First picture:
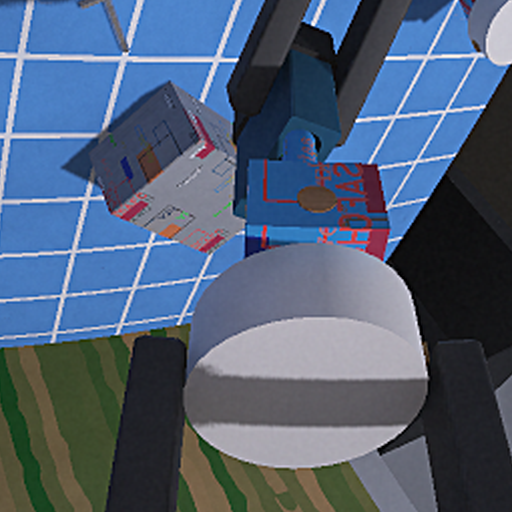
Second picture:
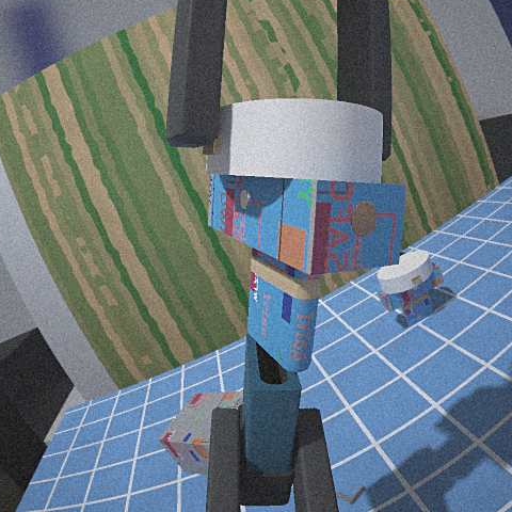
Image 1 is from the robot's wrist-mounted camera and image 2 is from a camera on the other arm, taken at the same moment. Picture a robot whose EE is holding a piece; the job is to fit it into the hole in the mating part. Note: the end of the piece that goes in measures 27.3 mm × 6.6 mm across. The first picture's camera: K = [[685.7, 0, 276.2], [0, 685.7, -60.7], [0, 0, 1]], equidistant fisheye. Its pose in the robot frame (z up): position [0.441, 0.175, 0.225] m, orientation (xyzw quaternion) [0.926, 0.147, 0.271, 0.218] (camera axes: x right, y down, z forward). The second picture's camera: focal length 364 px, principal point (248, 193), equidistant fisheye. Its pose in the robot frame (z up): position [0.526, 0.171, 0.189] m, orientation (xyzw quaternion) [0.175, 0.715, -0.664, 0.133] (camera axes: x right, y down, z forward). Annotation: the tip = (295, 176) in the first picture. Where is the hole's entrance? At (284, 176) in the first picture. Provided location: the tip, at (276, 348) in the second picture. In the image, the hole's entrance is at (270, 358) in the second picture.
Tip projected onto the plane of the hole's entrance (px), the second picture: (274, 368)
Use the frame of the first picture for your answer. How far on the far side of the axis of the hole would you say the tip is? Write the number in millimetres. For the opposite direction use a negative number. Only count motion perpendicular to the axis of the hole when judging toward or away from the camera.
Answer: -5
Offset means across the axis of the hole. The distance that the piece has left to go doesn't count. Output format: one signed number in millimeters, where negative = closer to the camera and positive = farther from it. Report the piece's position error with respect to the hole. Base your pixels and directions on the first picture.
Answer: -5
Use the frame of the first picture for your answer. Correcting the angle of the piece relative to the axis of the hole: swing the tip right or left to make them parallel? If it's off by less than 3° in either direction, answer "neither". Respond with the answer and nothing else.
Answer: neither
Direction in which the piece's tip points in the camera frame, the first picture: [-0.01, -0.36, 0.93]
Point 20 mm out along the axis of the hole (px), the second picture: (275, 292)
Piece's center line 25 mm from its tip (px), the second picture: (283, 255)
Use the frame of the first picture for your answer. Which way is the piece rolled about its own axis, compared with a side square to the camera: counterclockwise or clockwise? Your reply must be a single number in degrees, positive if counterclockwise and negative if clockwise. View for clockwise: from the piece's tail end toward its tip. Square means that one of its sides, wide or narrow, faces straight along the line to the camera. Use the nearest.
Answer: -6
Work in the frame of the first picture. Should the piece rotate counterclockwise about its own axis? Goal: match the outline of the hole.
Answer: No
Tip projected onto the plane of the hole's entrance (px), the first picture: (294, 158)
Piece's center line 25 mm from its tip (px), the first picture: (299, 259)
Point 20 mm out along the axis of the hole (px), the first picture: (286, 238)
